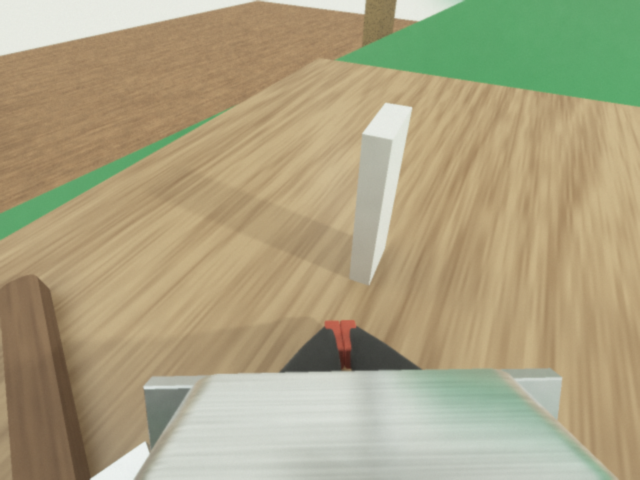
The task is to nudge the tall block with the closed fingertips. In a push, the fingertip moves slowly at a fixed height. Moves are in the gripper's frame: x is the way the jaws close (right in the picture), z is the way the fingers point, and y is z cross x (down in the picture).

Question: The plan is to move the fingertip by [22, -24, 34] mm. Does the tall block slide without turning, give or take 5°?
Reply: No.

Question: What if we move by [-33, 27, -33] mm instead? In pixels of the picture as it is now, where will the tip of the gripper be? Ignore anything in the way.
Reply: [263, 428]

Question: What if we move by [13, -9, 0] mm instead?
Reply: [365, 310]
